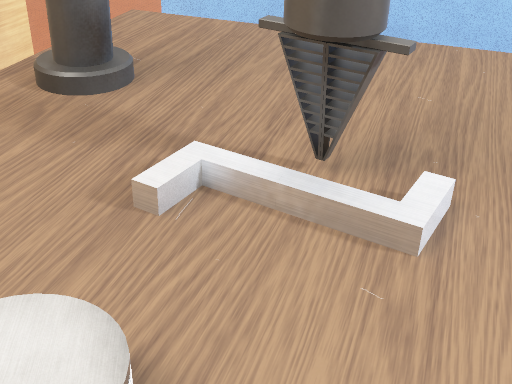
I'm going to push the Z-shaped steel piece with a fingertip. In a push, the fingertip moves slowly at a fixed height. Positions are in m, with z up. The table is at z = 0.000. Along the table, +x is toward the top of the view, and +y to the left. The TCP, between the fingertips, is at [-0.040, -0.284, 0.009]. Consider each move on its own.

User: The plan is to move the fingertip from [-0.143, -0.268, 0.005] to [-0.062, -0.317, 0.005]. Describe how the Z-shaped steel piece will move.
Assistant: It slides, and turns counterclockwise by about 35° (seen from above).

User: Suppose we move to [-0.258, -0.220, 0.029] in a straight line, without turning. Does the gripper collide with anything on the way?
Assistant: Yes

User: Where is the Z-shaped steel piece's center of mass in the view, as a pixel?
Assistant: [294, 192]
